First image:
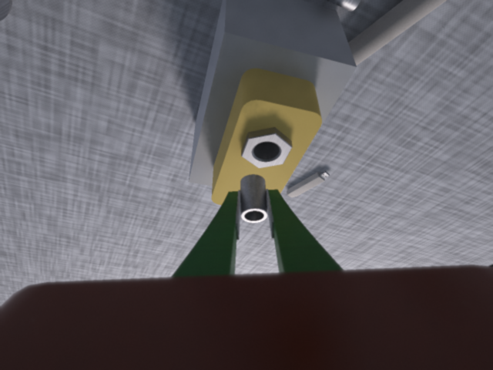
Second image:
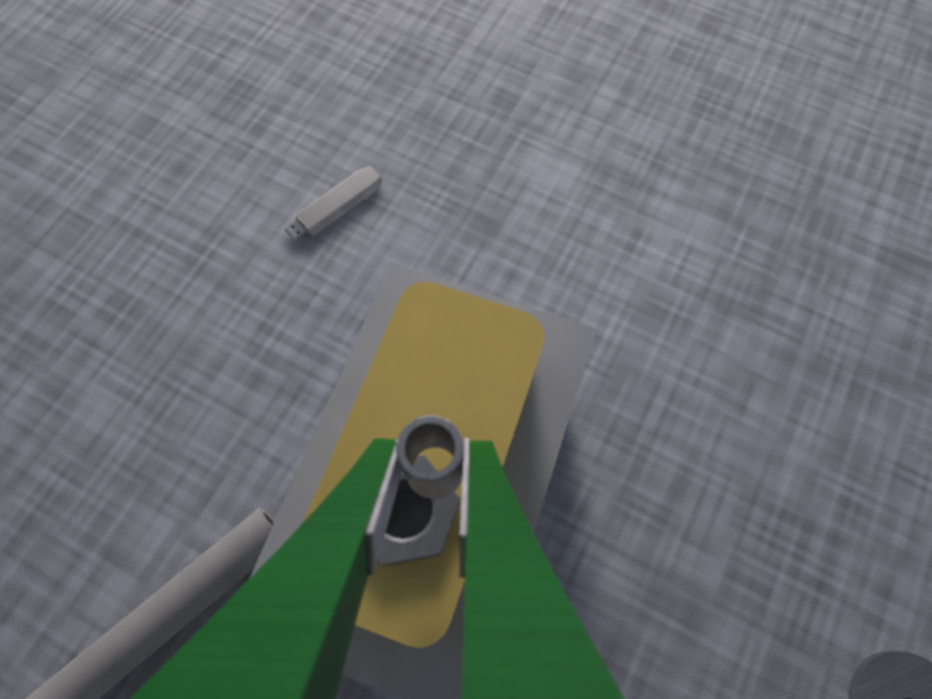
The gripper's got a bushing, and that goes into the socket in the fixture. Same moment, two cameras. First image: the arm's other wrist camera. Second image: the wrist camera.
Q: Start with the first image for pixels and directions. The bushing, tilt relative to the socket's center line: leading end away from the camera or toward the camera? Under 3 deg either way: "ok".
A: ok
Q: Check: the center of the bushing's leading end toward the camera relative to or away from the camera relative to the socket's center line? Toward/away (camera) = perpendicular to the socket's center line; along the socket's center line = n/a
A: away
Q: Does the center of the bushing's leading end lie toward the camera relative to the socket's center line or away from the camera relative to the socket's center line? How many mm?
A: away, 7 mm
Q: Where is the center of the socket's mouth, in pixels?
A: (266, 152)
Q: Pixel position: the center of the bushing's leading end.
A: (252, 182)
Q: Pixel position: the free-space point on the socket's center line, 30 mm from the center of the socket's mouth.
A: (269, 197)
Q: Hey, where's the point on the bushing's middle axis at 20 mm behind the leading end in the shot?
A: (254, 214)
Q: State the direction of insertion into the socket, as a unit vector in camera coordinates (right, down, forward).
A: [-0.01, -0.79, 0.62]
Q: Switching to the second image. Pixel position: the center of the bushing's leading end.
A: (435, 469)
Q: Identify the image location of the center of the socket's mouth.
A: (403, 507)
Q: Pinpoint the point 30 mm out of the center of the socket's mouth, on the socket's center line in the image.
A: (391, 487)
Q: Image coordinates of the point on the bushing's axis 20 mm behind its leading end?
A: (430, 448)
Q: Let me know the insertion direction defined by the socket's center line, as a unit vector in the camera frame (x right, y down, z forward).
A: [-0.01, 0.36, 0.93]
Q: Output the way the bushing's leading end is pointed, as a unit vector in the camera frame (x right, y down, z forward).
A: [0.00, 0.37, 0.93]
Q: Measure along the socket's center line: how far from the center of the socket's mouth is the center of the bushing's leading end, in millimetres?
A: 15 mm
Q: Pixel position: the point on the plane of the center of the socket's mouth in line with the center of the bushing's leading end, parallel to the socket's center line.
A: (437, 480)
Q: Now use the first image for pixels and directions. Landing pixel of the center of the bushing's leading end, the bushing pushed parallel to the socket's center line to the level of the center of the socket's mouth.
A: (252, 161)
